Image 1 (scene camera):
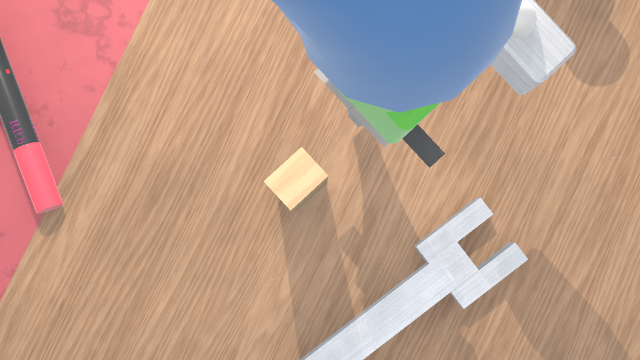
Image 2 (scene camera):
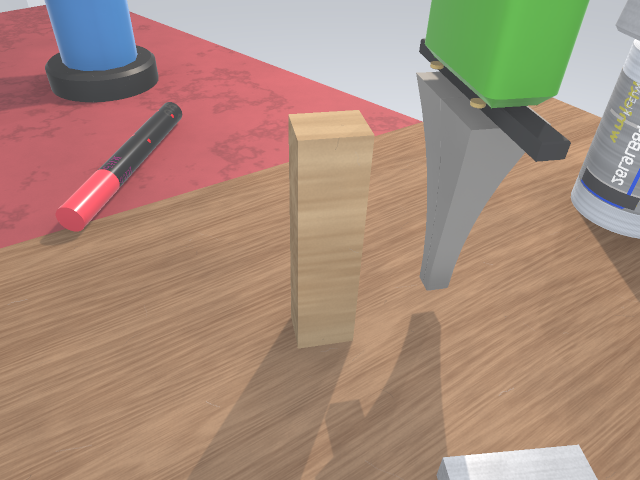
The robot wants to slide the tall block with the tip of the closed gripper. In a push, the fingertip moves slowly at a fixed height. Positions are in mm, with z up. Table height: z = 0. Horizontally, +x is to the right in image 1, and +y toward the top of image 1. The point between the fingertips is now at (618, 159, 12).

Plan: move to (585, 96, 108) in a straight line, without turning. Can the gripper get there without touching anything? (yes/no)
no
